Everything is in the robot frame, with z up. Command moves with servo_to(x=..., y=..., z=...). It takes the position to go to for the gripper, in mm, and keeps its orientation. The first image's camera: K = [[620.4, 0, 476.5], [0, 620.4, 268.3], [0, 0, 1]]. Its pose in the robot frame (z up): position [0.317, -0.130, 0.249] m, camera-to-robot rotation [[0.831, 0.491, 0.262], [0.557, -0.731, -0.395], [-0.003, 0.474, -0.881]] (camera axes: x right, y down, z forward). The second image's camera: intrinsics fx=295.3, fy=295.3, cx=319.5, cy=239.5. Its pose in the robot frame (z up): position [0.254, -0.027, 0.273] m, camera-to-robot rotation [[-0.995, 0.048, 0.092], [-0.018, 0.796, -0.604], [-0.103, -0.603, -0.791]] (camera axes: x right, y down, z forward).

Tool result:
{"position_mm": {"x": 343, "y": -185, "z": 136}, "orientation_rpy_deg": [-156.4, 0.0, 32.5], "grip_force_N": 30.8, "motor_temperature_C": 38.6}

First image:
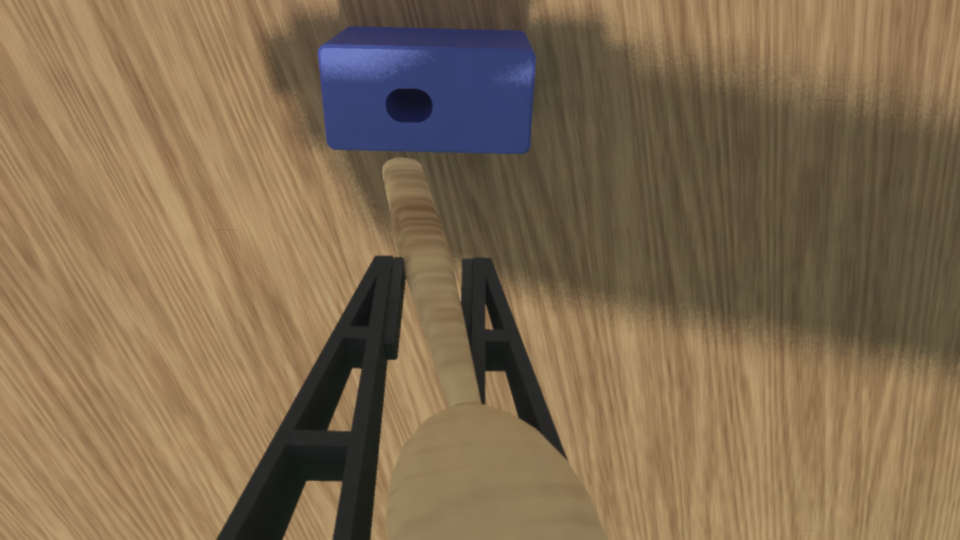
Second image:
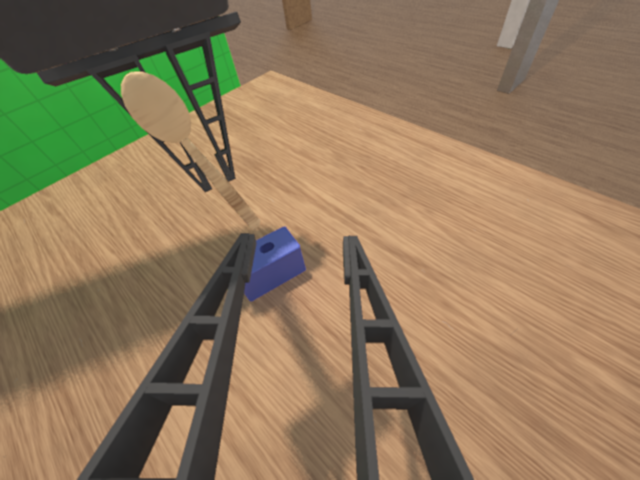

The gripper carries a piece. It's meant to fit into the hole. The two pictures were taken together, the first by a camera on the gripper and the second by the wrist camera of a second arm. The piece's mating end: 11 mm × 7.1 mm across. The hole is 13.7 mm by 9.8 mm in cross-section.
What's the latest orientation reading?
[-156.4, 0.0, 32.5]
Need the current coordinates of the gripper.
{"x": 343, "y": -185, "z": 136}
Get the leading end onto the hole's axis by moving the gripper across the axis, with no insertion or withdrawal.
servo_to(x=337, y=-175, z=136)
